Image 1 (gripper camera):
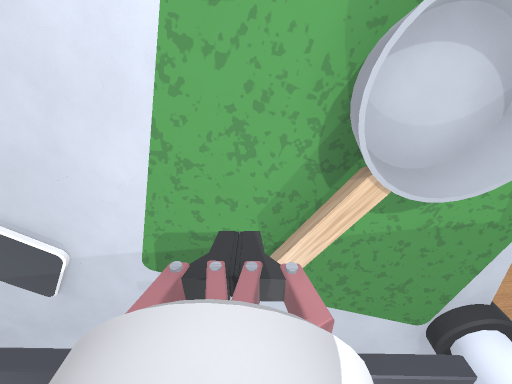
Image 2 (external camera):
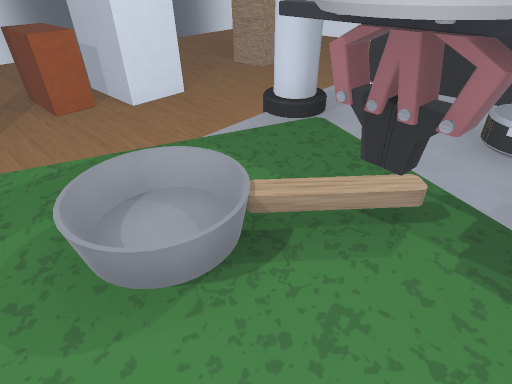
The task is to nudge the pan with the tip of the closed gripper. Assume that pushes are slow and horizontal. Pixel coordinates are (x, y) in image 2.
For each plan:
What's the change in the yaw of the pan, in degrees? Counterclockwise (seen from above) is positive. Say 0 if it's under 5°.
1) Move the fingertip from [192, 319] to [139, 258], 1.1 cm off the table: -33
